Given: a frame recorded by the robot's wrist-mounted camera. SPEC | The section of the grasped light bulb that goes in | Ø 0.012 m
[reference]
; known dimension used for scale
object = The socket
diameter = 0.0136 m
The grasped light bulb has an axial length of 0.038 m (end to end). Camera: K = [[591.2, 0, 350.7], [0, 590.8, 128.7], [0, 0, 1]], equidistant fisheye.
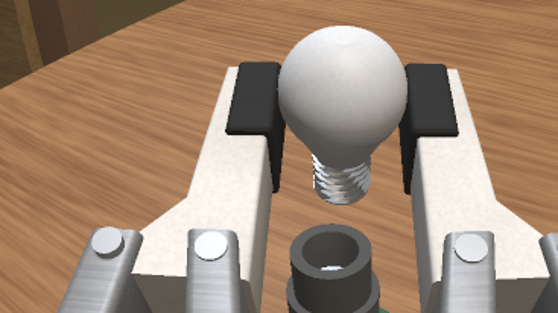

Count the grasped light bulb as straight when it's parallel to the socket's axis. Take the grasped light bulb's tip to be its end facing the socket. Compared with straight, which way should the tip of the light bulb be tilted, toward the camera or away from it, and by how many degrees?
Toward the camera, 14°
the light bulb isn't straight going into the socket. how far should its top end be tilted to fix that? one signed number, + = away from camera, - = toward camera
+14°
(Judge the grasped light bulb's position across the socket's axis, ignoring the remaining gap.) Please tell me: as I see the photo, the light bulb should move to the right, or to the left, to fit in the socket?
To the left
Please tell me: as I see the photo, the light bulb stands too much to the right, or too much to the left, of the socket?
Too much to the right
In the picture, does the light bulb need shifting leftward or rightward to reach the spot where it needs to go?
It needs shifting leftward.
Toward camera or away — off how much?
3.3 mm toward the camera.
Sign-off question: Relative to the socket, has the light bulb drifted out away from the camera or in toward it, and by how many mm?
In toward the camera, 3.3 mm
